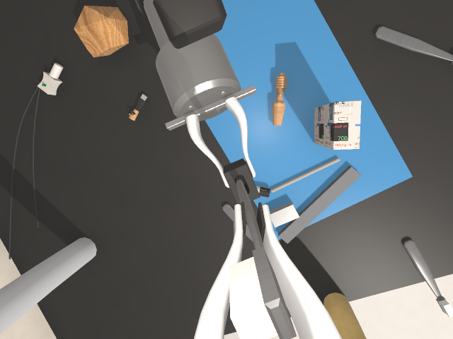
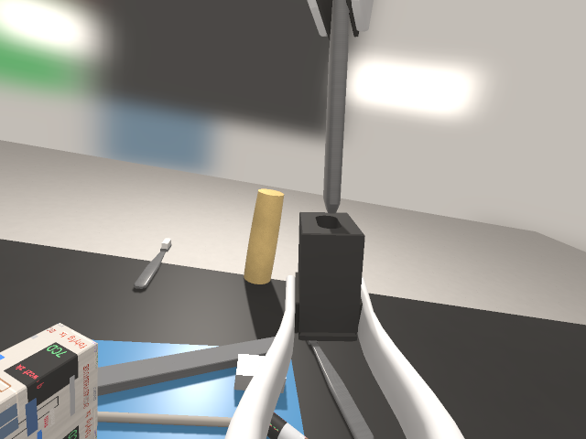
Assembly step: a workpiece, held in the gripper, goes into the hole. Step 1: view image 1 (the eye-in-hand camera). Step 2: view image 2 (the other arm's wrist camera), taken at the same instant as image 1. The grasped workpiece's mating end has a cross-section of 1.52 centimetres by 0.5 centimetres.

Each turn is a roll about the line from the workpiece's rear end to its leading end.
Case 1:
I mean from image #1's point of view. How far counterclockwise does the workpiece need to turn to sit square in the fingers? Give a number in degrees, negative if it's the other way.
-24

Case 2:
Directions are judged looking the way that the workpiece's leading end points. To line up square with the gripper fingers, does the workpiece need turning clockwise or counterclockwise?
Clockwise
